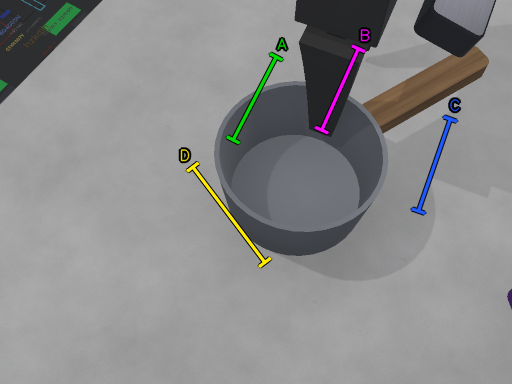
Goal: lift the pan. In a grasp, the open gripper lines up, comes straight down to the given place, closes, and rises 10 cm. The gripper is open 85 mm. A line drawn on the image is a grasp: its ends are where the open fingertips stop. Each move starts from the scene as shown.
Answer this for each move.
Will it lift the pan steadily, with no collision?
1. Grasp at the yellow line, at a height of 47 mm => No.
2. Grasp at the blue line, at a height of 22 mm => No.
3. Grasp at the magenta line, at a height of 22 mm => Yes.
